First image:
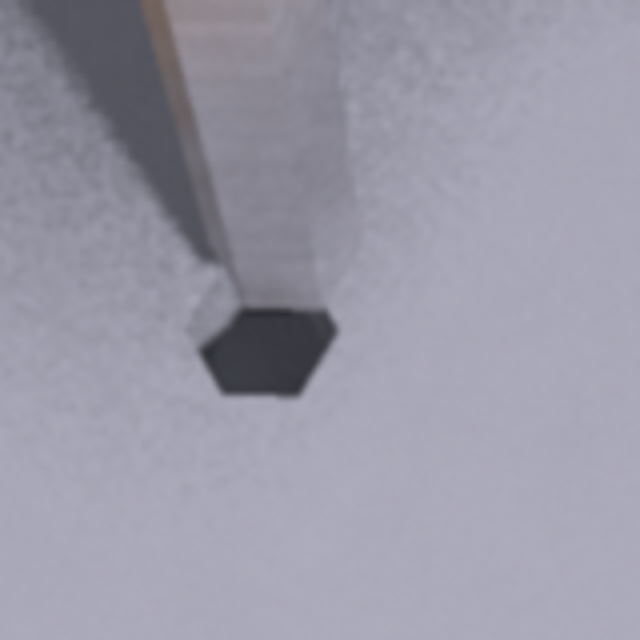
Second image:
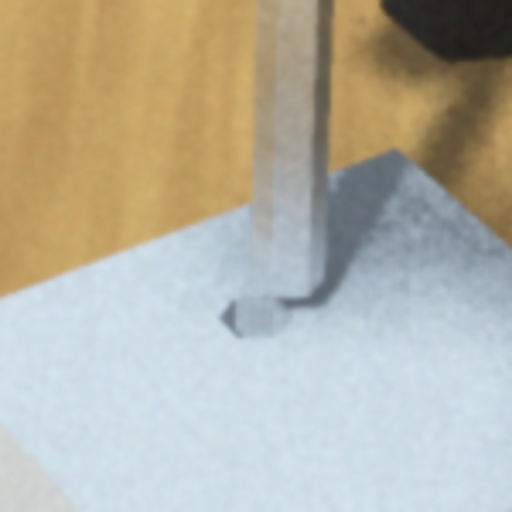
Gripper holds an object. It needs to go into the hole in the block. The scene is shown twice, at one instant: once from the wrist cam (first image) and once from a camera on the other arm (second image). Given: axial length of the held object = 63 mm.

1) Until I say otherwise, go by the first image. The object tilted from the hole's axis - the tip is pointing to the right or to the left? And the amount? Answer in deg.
right, 1°
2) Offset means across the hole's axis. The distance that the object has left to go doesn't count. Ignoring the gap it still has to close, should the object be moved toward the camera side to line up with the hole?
Yes
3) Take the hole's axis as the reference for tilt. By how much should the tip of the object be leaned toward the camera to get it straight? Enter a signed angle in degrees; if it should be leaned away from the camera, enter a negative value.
-2°
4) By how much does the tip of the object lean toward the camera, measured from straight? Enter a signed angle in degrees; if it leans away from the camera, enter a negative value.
2°
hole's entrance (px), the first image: (262, 329)
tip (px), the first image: (286, 246)
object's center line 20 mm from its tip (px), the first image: (244, 49)
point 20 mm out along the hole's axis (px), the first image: (230, 170)
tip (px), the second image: (287, 281)
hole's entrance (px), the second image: (256, 316)
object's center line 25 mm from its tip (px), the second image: (294, 39)
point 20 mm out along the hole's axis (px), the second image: (257, 133)
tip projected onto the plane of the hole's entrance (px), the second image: (287, 314)
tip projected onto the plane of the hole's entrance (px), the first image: (291, 274)
